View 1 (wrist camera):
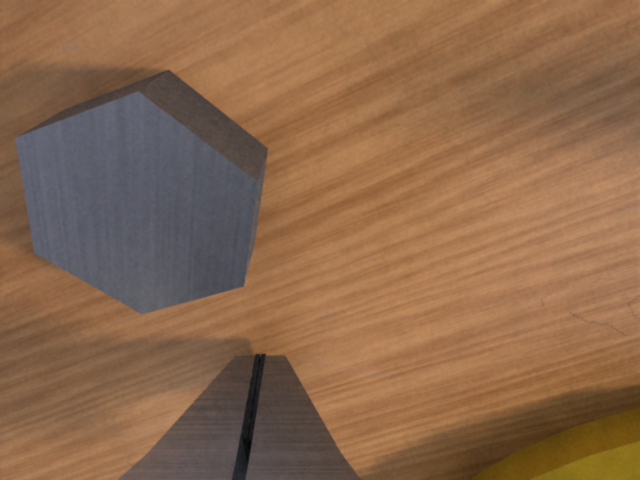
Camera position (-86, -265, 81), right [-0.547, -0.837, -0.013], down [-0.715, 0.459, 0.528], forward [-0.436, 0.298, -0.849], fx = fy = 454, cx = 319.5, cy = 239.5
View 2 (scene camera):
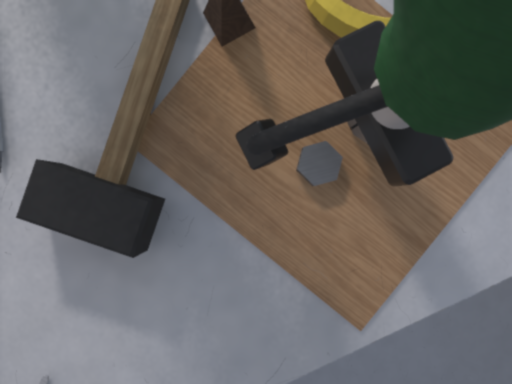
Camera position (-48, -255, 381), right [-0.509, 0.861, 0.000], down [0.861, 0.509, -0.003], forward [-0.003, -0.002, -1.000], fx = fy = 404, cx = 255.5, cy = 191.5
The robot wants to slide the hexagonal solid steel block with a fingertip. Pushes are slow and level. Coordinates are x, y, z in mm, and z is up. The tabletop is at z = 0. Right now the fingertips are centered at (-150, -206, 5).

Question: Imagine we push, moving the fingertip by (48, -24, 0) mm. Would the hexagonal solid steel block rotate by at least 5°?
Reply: Yes

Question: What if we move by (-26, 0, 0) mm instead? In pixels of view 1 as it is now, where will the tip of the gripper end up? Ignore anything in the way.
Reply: (323, 431)

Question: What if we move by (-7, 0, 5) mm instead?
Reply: (277, 408)

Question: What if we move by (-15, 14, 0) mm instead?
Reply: (254, 427)
